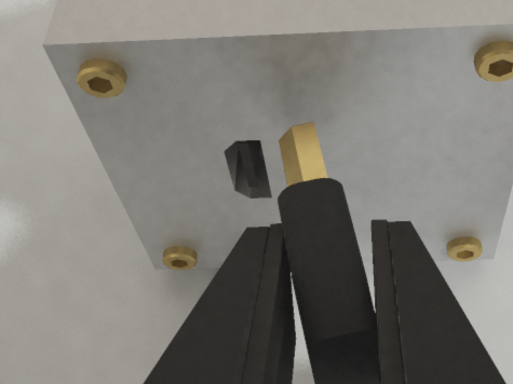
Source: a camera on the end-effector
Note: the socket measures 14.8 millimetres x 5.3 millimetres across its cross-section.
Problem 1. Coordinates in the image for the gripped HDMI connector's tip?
(300, 157)

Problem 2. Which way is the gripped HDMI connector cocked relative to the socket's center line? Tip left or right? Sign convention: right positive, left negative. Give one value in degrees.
-11.1

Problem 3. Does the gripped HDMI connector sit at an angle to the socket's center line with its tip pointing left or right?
Left

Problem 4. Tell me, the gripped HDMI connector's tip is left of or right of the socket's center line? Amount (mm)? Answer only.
6.8 mm right

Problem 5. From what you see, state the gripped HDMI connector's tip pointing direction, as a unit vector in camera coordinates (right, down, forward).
[-0.20, -0.72, 0.67]

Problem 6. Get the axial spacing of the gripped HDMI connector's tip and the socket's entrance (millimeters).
5.3

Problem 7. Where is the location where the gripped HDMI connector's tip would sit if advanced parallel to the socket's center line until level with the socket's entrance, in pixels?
(300, 123)

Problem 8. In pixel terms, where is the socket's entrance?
(247, 171)

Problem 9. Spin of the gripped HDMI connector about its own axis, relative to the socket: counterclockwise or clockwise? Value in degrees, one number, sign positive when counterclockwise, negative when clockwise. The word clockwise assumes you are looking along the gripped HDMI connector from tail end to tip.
0.7

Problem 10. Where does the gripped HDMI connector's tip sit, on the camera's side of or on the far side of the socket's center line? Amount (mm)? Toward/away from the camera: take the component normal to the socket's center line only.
11.7 mm to the camera's side

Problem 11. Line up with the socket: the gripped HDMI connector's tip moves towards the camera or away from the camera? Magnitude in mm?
11.7 mm away

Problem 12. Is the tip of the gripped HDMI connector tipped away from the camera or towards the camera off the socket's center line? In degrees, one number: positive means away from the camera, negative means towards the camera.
1.6

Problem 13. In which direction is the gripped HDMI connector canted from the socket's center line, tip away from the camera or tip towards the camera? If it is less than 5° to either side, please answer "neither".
neither

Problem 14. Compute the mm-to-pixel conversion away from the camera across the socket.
3.9
